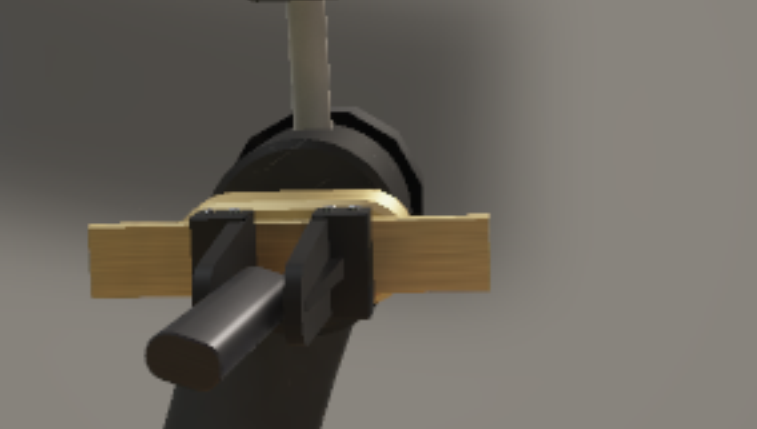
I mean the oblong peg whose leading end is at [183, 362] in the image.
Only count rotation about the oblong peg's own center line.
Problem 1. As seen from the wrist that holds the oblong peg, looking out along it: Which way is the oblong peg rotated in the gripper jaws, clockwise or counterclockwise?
Counterclockwise

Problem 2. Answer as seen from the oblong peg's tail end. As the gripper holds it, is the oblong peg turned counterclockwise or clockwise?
Counterclockwise
